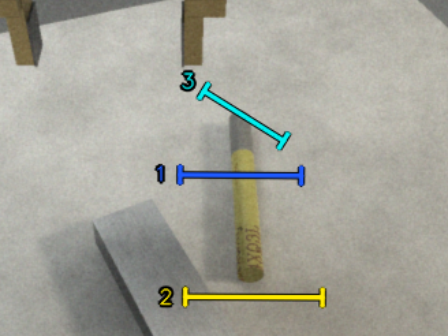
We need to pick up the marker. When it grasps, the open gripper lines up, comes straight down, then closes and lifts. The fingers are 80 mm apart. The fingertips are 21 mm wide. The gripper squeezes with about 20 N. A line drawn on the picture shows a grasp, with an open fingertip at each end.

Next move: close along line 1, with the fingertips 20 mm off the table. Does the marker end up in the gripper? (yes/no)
no
